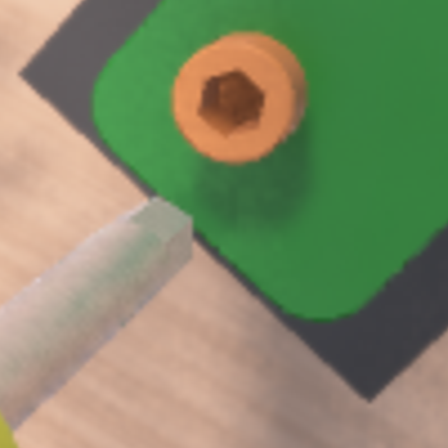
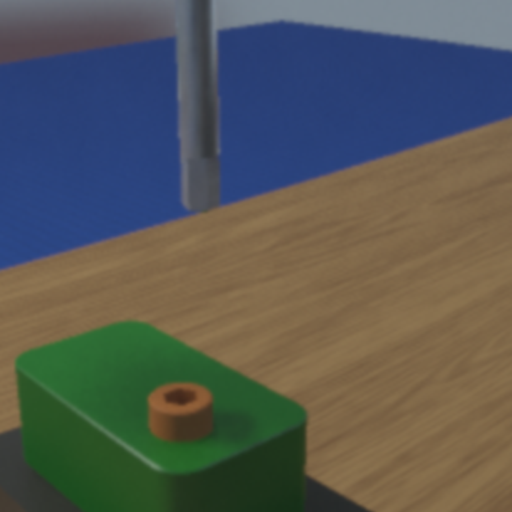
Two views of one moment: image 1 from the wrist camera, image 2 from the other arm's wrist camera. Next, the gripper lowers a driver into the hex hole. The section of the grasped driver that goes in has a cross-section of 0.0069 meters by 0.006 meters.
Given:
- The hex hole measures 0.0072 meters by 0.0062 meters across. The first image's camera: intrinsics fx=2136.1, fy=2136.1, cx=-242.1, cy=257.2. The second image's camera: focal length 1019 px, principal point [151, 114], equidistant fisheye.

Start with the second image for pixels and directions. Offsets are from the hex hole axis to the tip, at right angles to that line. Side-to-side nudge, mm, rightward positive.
-5 mm
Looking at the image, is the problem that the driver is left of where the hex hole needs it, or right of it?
It's right of it.
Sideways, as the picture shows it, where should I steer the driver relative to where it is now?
Further left
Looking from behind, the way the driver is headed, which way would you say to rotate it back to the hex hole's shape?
Clockwise.
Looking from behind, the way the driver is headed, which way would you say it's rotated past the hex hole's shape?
Counterclockwise.
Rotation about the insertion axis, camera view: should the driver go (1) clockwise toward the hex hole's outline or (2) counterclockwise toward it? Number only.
1
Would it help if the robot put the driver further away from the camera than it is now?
No
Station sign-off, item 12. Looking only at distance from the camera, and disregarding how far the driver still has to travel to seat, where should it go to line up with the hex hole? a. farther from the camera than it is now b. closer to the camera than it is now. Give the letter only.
b
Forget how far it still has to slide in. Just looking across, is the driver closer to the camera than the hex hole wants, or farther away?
farther away
